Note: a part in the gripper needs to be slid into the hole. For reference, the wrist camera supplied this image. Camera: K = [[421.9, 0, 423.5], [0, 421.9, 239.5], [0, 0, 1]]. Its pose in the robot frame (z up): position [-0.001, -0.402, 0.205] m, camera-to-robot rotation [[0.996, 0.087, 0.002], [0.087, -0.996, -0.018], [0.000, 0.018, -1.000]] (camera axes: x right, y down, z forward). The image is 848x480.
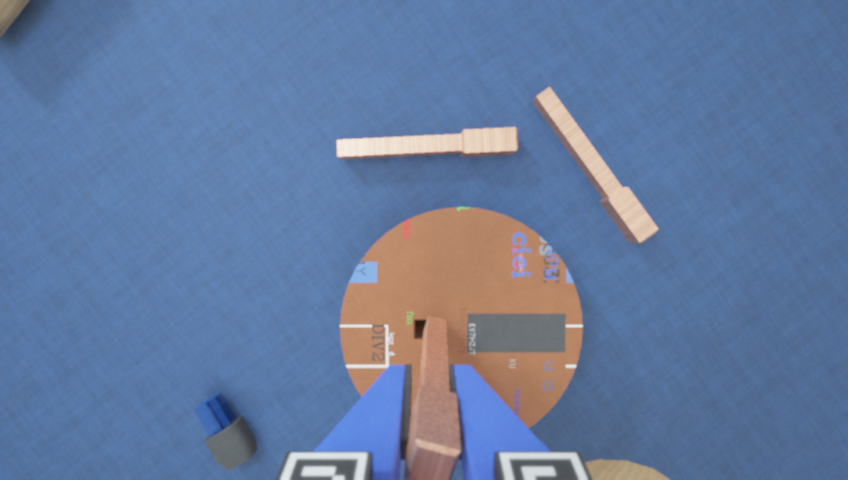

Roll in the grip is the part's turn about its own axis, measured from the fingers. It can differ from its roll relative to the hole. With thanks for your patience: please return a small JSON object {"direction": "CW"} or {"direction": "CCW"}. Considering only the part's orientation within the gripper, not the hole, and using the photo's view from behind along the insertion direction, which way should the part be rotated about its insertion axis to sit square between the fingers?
{"direction": "CCW"}
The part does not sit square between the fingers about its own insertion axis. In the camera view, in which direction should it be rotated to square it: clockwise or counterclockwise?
Counterclockwise
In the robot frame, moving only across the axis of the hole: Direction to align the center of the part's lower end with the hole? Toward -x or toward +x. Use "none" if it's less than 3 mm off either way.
-x
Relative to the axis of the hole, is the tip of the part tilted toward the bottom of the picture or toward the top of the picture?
up
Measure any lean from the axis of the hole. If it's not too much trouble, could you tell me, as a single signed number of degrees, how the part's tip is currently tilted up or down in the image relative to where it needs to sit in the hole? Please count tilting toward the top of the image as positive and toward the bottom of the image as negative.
+10°
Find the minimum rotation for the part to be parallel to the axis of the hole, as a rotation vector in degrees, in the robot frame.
[-10, 1, 0]
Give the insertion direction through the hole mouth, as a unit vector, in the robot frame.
[0.00, 0.00, -1.00]
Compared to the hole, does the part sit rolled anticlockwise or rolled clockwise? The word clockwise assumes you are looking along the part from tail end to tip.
clockwise
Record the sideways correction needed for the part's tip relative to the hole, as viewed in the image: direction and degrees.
Left, 2°
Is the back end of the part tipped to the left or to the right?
left
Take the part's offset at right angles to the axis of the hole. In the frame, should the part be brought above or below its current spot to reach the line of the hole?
Below
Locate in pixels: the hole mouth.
(424, 329)
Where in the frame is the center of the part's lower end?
(434, 325)
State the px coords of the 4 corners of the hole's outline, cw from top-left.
(414, 319), (433, 319), (433, 339), (414, 339)
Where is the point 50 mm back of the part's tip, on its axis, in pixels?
(433, 388)
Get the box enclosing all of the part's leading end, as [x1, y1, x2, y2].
[423, 314, 445, 336]
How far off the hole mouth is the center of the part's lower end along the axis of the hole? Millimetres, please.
Unclear from nearly end-on: about 0 to 8 mm. A look from the side would settle it.
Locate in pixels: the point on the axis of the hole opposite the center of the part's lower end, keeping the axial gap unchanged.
(424, 330)
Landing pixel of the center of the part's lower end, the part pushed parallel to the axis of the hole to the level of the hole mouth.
(434, 324)
